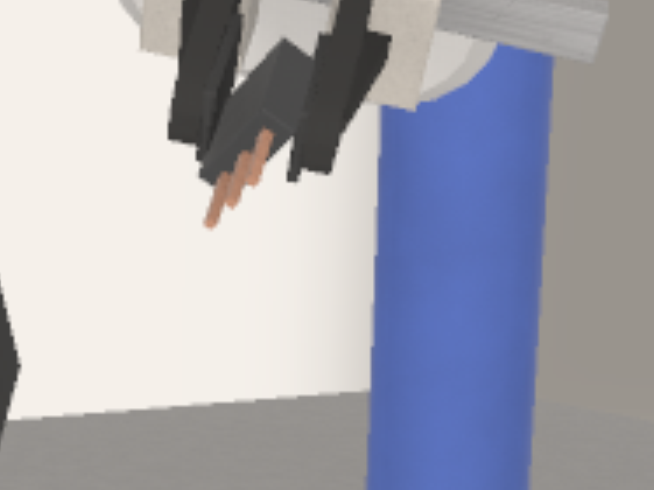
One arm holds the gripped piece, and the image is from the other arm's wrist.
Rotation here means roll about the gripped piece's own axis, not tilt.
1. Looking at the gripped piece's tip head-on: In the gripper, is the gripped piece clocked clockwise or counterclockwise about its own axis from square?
clockwise
